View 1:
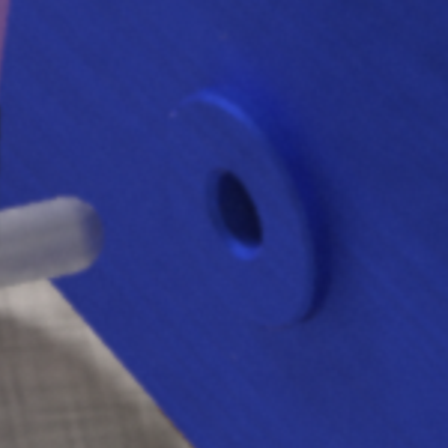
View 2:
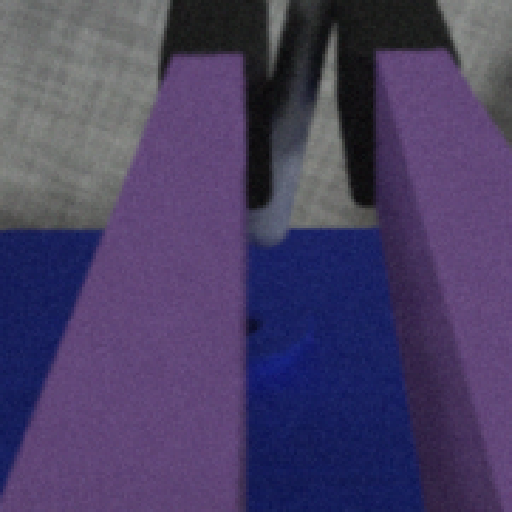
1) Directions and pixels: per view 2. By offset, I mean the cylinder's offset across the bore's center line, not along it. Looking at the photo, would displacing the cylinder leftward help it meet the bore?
Yes
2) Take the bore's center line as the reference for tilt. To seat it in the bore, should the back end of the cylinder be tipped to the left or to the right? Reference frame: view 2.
left
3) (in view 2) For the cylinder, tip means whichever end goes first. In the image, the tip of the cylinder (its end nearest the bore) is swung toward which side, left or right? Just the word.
left
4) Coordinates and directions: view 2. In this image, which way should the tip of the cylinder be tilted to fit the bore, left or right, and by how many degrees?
Right, 13 degrees
